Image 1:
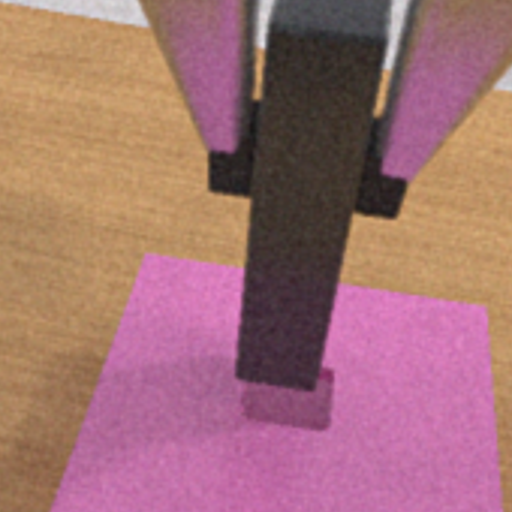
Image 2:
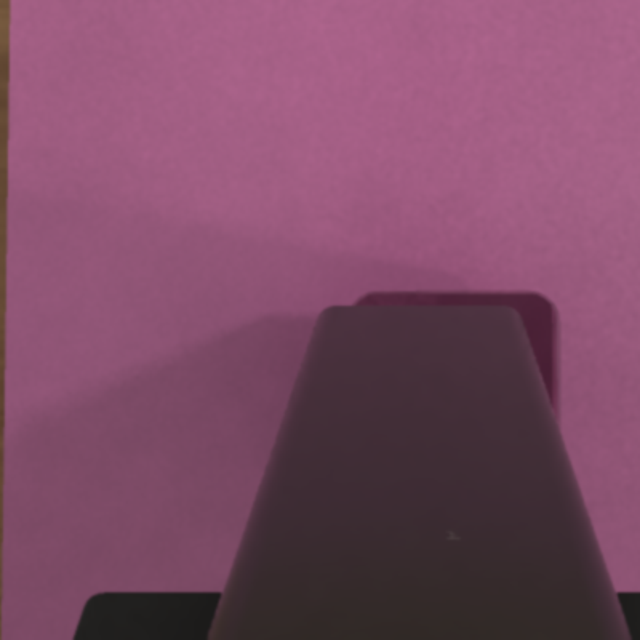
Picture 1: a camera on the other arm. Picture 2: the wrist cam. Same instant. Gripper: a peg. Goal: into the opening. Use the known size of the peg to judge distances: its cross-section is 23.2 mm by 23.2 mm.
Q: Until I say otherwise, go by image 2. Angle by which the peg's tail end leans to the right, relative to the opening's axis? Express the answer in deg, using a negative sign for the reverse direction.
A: -0.2
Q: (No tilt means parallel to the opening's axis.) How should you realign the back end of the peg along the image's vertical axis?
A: Tilt it up
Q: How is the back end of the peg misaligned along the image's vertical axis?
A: Tilted down
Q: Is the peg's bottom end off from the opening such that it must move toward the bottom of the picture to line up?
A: yes
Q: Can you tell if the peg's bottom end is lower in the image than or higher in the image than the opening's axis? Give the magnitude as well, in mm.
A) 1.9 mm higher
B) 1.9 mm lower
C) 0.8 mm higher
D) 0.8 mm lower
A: A
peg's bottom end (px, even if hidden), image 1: (279, 357)
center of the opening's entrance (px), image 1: (288, 392)
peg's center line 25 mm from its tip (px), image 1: (289, 294)
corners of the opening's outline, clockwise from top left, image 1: (252, 355), (335, 368), (328, 432), (239, 417)
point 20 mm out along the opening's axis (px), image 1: (297, 343)
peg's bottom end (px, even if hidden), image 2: (419, 406)
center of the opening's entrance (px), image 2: (453, 398)
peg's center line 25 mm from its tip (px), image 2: (419, 486)
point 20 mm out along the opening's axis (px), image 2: (459, 445)
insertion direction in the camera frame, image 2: [0.00, 0.04, 1.00]
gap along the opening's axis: 11.3 mm
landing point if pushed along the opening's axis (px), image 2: (418, 382)
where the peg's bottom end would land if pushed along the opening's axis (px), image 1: (275, 385)
